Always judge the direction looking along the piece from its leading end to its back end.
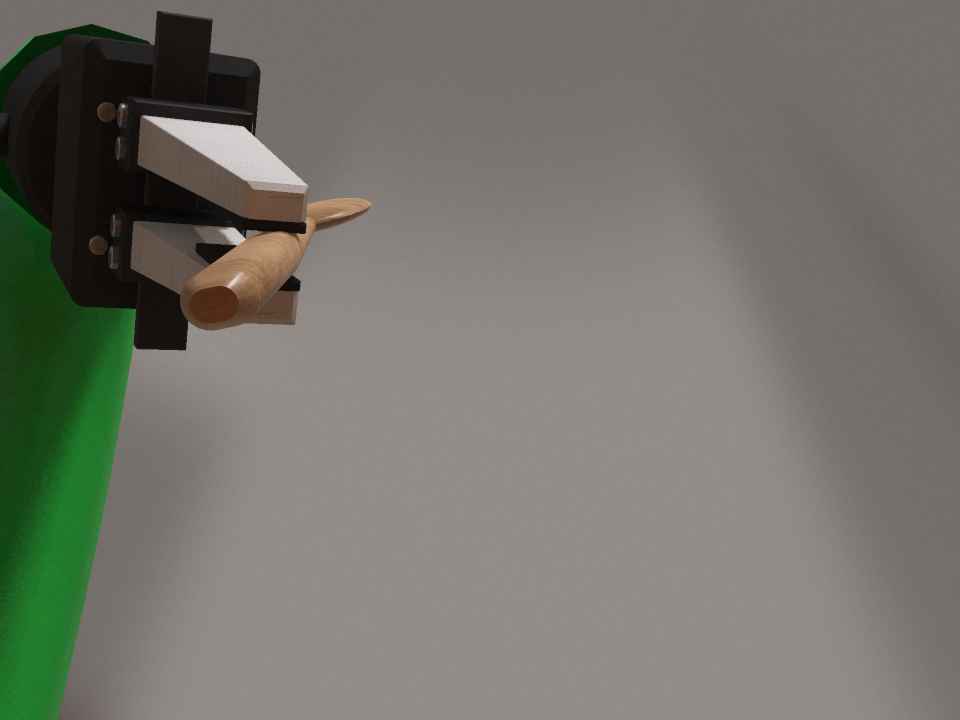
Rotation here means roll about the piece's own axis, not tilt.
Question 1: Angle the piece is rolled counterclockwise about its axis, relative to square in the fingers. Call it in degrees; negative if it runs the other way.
19
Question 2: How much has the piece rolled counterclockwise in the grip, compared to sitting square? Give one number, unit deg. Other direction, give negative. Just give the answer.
19
